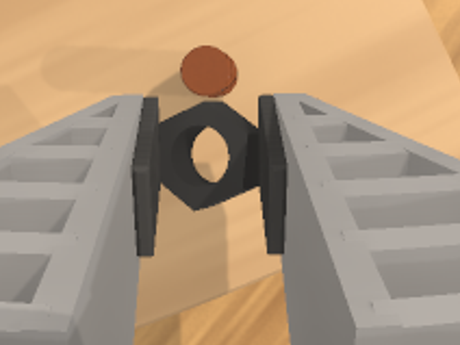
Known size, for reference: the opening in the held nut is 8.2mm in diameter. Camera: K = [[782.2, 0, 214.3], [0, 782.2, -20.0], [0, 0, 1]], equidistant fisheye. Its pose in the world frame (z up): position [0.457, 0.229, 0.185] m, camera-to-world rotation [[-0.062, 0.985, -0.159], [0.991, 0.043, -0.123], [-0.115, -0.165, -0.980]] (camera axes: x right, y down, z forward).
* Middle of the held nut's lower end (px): x=219, y=154
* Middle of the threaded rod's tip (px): x=205, y=70
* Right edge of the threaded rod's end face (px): x=230, y=70
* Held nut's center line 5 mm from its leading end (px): x=204, y=155
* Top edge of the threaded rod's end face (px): x=205, y=45
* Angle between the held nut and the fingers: 34°
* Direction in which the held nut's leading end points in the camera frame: [0.38, 0.16, 0.91]
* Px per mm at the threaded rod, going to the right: 6.5

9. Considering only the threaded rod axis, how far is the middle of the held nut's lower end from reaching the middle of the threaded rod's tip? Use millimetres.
Hard to tell from nearly end-on: probably 5 to 17 mm. A look from the side would help.
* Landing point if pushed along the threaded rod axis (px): x=226, y=150

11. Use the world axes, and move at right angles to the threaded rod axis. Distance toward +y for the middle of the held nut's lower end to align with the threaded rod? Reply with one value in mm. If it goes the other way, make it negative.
-4.0

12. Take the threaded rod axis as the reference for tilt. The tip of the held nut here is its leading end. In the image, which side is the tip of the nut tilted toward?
Right

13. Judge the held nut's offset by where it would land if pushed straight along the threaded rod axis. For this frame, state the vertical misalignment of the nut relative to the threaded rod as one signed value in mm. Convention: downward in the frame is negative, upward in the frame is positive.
-12.2 mm

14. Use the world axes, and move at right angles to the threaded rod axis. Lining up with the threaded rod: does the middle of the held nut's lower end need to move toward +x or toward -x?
-x

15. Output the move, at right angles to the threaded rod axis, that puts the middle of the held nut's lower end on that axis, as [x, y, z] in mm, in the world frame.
[-12.0, -4.0, 0.0]

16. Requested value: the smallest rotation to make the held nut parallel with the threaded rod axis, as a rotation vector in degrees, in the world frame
[-16, -1, 0]

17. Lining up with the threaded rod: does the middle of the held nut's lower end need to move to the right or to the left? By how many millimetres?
Left, 3.2 mm

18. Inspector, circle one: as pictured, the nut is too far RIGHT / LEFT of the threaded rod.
Right
